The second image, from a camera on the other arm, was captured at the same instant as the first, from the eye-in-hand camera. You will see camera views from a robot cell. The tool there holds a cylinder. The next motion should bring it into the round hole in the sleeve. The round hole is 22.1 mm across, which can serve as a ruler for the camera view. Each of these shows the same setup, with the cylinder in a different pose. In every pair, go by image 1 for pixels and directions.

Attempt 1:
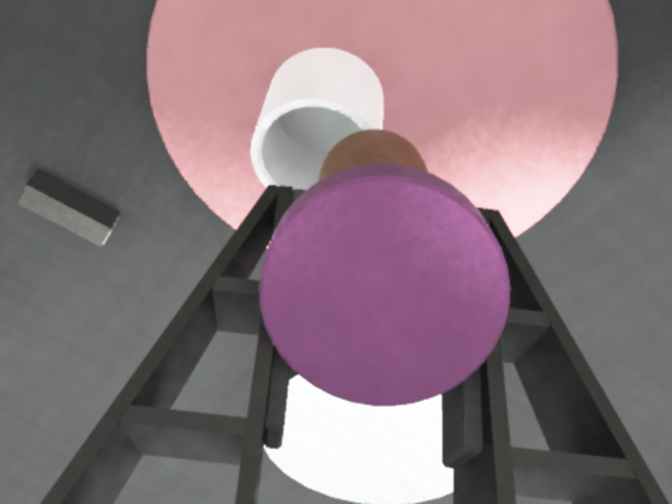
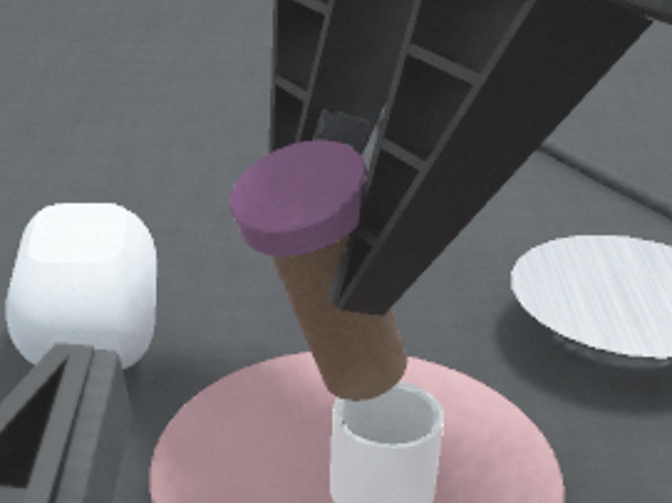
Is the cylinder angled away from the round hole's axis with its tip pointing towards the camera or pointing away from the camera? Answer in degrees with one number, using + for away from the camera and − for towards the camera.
+20.8

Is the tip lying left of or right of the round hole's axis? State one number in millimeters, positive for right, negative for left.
+11.9

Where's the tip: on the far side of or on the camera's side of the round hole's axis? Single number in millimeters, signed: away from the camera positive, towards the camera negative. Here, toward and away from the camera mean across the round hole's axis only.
+0.8

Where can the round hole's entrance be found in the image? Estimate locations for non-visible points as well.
(315, 157)

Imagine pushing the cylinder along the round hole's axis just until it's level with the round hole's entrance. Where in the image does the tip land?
(374, 168)

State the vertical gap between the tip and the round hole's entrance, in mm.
5.1 mm

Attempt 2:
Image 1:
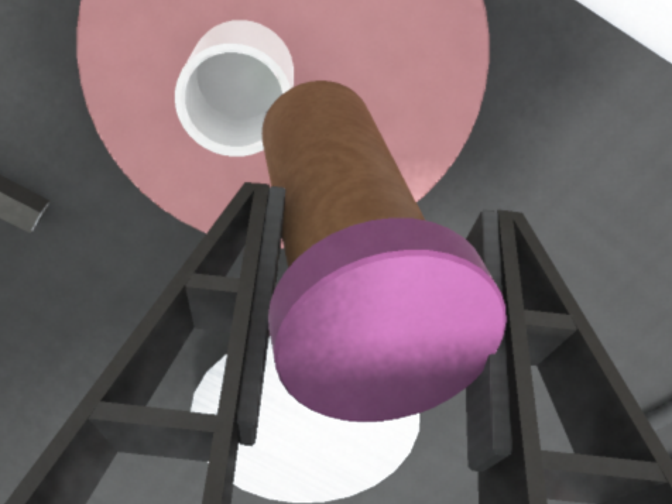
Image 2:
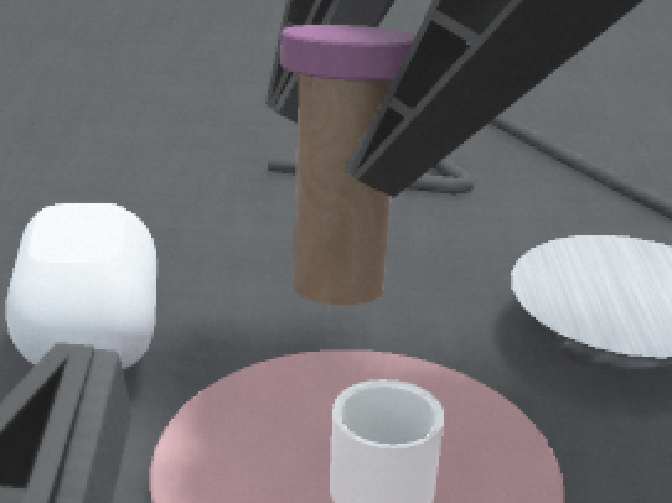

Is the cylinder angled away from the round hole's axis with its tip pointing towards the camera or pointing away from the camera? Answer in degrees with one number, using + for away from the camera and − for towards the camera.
-5.8

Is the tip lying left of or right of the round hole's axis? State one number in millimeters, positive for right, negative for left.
+17.5

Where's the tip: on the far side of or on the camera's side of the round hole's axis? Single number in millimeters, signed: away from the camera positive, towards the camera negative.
-5.0

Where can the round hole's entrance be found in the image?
(233, 102)

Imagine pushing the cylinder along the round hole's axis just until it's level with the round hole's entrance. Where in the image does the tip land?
(314, 90)

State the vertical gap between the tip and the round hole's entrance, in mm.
25.3 mm

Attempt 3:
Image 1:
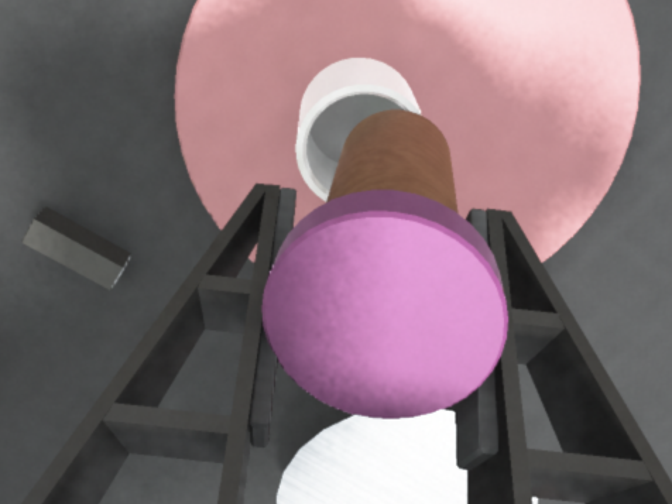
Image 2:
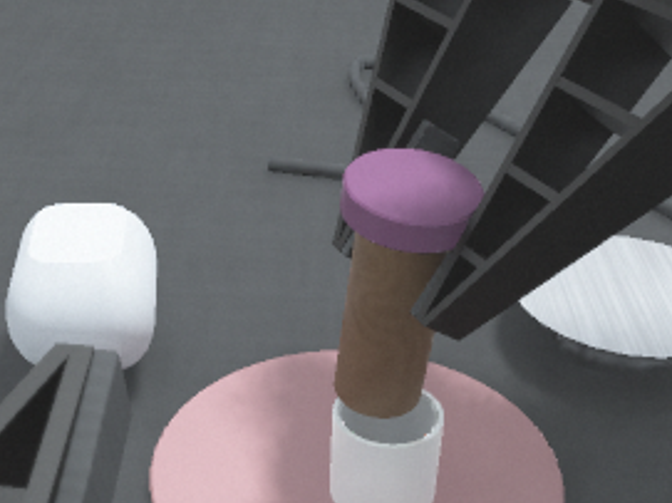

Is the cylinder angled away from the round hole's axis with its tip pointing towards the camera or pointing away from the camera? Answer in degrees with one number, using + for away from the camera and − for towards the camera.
+2.0

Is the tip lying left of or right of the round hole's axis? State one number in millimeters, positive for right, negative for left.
+5.6

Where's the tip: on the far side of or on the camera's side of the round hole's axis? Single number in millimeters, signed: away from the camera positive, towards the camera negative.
+2.8

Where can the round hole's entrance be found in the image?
(362, 150)

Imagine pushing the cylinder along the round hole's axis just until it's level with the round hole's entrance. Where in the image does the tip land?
(393, 157)

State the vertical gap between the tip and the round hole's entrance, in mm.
2.9 mm

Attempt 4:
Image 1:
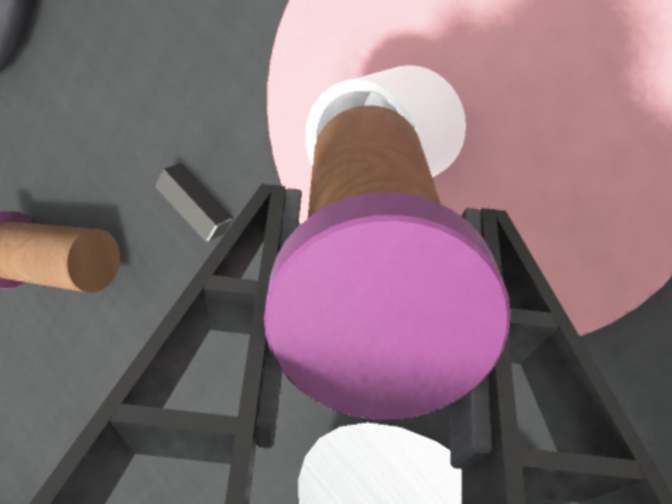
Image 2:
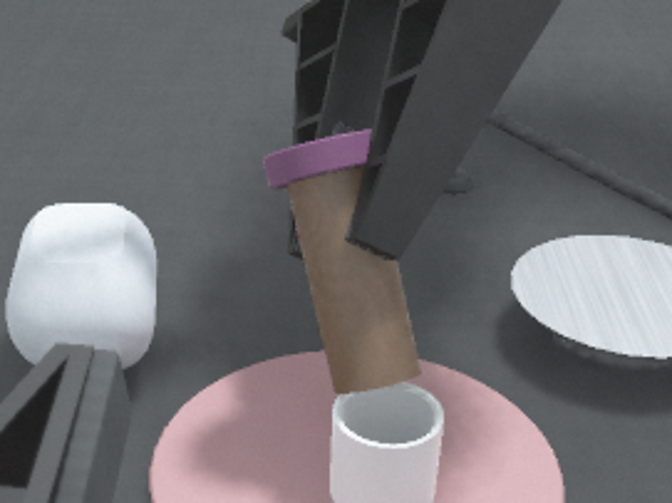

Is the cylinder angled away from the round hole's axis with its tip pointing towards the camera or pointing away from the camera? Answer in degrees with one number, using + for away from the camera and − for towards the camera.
+25.8

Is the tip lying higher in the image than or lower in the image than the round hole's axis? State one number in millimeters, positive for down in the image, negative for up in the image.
+2.8

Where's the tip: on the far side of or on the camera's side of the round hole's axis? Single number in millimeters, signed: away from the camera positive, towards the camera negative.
-4.1

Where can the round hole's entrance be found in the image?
(359, 145)

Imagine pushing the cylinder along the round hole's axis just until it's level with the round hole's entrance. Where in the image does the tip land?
(381, 151)

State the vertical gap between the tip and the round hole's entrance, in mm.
5.6 mm
